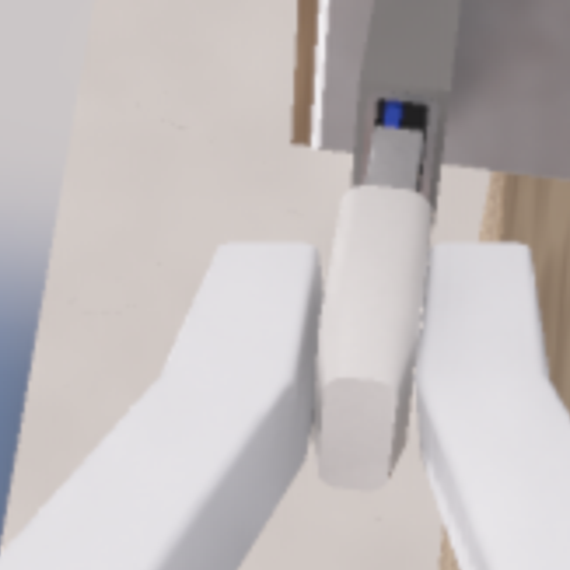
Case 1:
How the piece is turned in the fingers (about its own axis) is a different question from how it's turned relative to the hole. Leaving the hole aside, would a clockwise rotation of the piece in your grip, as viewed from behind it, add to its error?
Yes
